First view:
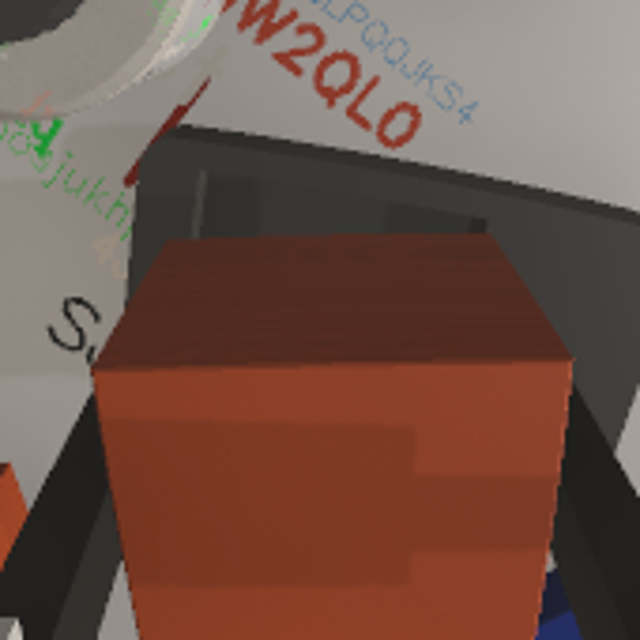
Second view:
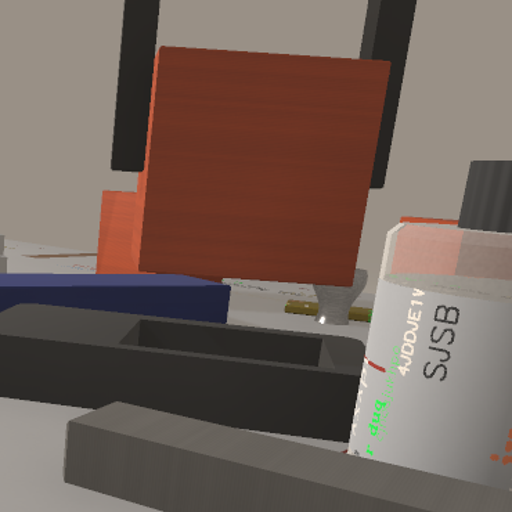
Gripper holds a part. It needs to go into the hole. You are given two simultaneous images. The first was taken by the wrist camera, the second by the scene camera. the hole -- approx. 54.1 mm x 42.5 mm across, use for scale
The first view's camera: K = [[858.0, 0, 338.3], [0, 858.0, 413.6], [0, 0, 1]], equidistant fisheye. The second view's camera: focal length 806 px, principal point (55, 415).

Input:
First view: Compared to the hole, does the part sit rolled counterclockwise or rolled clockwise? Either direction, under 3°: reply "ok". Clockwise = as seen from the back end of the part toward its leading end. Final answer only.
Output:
Counterclockwise
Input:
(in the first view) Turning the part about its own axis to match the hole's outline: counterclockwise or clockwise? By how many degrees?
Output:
Clockwise, 11°
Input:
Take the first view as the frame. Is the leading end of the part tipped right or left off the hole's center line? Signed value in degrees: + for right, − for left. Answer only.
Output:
0
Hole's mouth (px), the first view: (325, 300)
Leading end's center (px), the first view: (331, 350)
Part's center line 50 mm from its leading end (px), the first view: (335, 515)
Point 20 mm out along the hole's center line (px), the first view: (326, 340)
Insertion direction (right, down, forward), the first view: [-0.02, -0.46, 0.89]
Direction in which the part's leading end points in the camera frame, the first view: [-0.02, -0.46, 0.89]
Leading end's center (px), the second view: (231, 270)
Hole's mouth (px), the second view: (226, 341)
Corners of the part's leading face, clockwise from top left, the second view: (130, 256), (309, 269), (352, 287), (138, 271)
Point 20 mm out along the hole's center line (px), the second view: (236, 268)
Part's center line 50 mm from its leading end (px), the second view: (256, 73)
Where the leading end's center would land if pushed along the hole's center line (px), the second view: (222, 339)
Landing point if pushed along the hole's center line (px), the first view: (330, 311)
